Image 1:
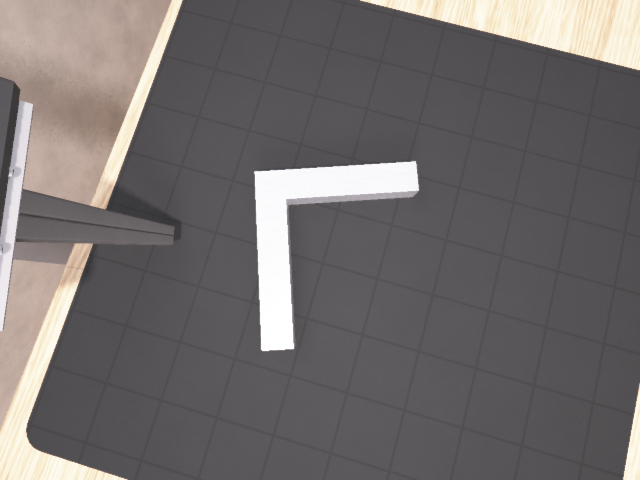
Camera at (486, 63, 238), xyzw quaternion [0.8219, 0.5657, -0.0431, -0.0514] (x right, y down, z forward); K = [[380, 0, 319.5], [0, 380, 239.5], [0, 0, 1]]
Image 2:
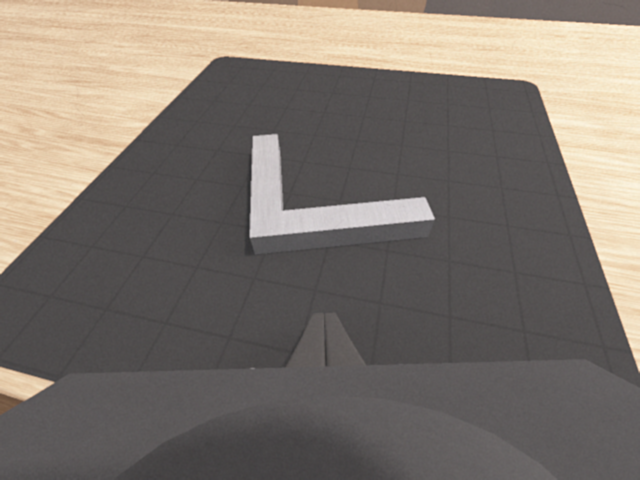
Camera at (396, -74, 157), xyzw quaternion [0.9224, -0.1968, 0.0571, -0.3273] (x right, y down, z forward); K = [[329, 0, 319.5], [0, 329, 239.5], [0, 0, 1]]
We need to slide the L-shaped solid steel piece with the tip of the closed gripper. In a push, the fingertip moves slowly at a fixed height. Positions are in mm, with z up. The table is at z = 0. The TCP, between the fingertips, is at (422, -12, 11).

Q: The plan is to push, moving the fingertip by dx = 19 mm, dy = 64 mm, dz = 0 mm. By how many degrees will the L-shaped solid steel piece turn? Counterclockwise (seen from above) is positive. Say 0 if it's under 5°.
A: 0

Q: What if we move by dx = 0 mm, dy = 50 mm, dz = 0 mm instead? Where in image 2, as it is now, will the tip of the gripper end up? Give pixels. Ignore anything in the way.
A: (288, 247)

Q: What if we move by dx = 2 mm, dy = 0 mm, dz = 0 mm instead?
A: (328, 320)

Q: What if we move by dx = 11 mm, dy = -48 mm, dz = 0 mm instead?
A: (398, 414)

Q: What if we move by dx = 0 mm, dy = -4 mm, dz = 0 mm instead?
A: (328, 330)
